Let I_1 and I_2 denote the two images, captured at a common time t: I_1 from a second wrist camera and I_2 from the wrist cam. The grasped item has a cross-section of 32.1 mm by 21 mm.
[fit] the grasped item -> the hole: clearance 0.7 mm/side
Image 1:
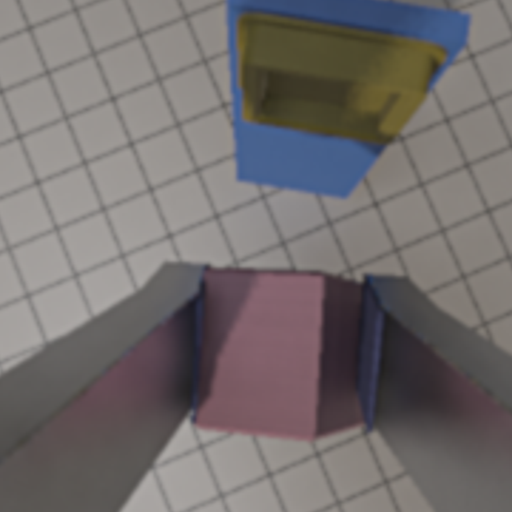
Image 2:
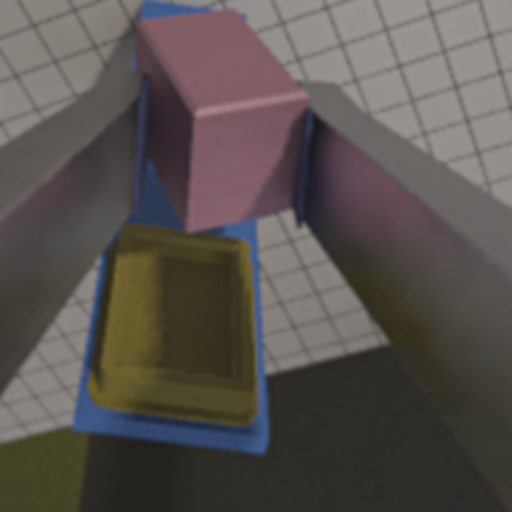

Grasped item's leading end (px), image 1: x=294, y=275
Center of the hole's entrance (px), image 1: x=324, y=109
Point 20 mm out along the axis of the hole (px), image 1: x=306, y=221
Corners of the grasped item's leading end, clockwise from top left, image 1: x=210, y=266, x=320, y=270, x=368, y=283, x=273, y=279
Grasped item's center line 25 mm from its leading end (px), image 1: x=286, y=416
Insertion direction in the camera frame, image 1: [0.17, -0.98, 0.11]
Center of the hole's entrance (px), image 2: x=182, y=299
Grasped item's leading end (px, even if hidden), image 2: x=208, y=170
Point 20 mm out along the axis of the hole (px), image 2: x=198, y=228
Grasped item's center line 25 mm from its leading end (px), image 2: x=217, y=63
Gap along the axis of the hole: 29.2 mm
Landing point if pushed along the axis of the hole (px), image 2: x=185, y=275
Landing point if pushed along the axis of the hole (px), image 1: x=320, y=118
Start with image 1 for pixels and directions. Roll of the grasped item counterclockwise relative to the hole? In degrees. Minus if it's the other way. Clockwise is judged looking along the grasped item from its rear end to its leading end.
22
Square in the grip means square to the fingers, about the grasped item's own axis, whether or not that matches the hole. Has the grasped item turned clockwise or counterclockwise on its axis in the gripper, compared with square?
Counterclockwise
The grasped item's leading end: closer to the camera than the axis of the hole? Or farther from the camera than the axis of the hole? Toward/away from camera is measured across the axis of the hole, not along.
Farther
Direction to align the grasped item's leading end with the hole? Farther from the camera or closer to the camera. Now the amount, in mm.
Closer, 6.7 mm
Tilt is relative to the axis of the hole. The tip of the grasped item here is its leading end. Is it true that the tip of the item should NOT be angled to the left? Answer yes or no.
yes
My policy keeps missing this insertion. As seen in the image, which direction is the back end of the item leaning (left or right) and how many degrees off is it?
Right, 6 degrees
